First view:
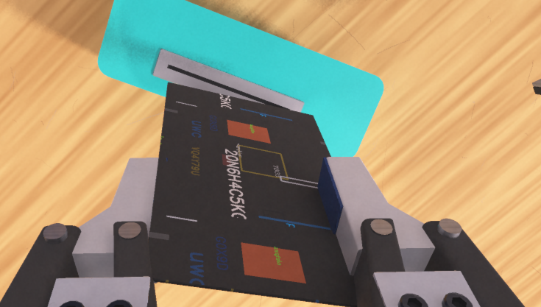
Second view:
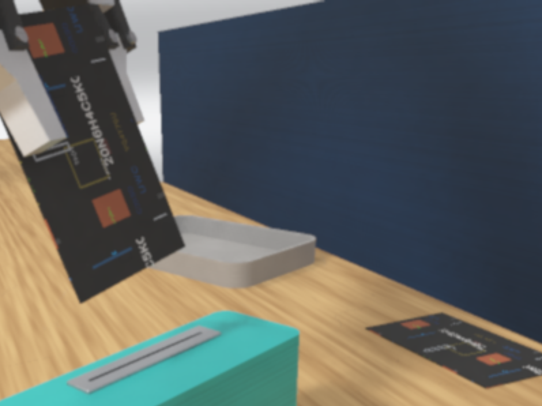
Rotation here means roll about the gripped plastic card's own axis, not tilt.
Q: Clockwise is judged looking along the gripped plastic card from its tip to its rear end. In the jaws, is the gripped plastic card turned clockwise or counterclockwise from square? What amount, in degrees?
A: 14° counterclockwise
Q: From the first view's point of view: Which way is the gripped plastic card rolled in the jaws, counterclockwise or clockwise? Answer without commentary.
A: Clockwise
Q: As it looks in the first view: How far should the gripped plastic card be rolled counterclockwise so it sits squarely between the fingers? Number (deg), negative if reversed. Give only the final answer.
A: 14
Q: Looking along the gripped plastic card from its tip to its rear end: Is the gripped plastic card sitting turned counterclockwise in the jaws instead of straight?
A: Yes
